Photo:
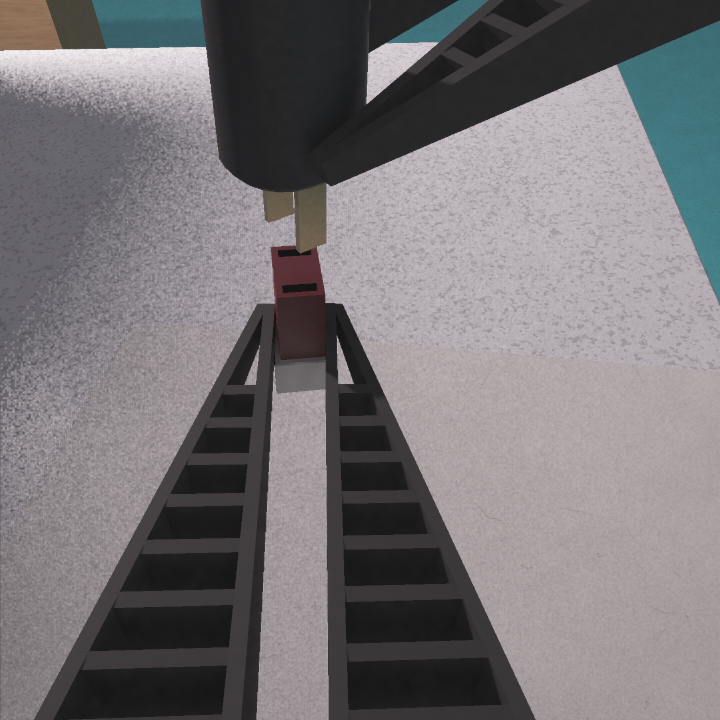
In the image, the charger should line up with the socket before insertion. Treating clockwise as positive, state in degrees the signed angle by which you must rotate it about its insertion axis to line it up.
+26.4°

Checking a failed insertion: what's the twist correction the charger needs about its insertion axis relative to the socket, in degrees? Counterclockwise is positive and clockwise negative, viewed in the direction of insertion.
-26.4°

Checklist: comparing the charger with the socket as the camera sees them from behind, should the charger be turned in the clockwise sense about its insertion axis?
Yes
